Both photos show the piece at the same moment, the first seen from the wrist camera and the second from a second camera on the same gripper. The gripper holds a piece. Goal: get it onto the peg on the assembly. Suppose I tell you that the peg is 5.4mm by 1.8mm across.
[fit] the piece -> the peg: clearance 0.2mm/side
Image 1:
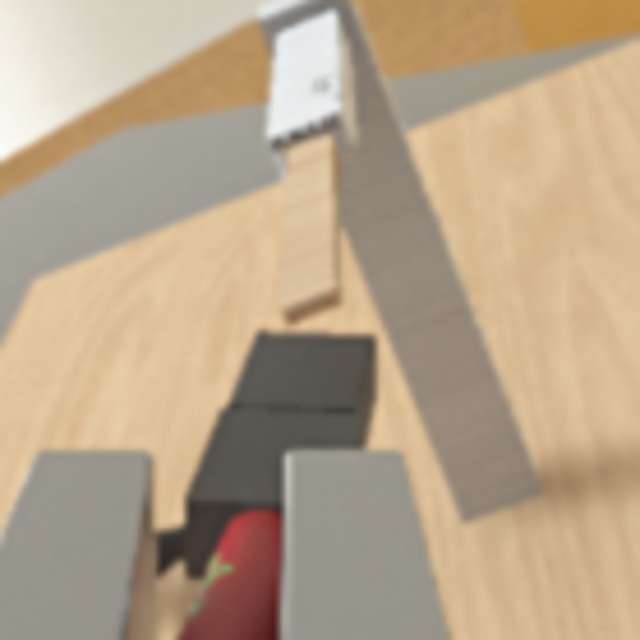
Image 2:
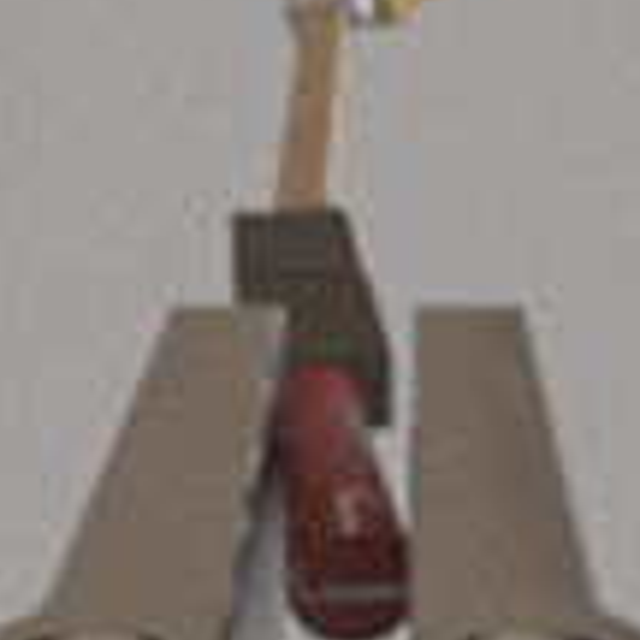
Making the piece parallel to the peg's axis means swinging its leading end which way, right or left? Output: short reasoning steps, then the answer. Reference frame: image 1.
Leading end at (315, 368)
30 mm back along its center line: (269, 518)
If it were straight, that would be at (315, 500)
The difference has a component of 45.4 px left
At about 14.3 px/mm, that's 45.4 / 14.3 = 3.2 mm
Its back end leans asin(3.2 / 30) = 6° that way, so its leading end points right
Answer: left
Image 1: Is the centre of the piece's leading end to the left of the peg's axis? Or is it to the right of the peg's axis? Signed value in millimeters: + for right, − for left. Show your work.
Leading end at (315, 368), peg at (310, 308)
Gap along the axis ≈ 12.6 mm
Pushed straight on, it lands at (316, 324)
Its miss has a component of 5.7 px right
Scale that way ≈ 11.39 px/mm
Offset = 5.7 / 11.39 = 0.5 mm
Answer: 0.5
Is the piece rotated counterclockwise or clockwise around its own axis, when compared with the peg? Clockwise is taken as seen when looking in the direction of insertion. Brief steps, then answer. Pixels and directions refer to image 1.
Across its leading end, its midline runs from (255, 366) to (377, 371)
Matched to the peg, that would run from (259, 388) to (372, 348)
So it's rolled about 22° clockwise
Answer: clockwise
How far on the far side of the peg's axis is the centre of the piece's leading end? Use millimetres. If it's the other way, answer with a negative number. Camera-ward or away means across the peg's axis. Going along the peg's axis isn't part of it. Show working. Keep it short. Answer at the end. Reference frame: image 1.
Image 1: leading end at (315, 368), peg at (310, 308)
Image 2: leading end at (289, 245), peg at (301, 210)
Let g be the gap along the axis, d the offset away from image 1's camera, and s the offset to the right in image 1
s ≈ 0.5 mm
In image 1 it looks 4.9 mm out along the axis: 0.28 g + 0.96 d = 4.9
In image 2 it looks 3.1 mm out along the axis: 0.35 g - 0.93 d + 0.12 s = 3.1
Solving: g = 12.5 mm, d = 1.4 mm
Answer: 1.4
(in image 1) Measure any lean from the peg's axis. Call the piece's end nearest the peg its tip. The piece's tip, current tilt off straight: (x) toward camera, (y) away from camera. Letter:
x
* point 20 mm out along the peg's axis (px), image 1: (309, 379)
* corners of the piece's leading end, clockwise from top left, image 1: (254, 328), (377, 333), (376, 408), (255, 403)
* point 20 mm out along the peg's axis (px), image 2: (291, 293)
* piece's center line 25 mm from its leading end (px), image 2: (309, 349)
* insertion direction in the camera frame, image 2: [-0.01, -0.40, 0.92]
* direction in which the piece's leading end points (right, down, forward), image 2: [-0.12, -0.35, 0.93]
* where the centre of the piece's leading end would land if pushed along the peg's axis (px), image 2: (295, 195)
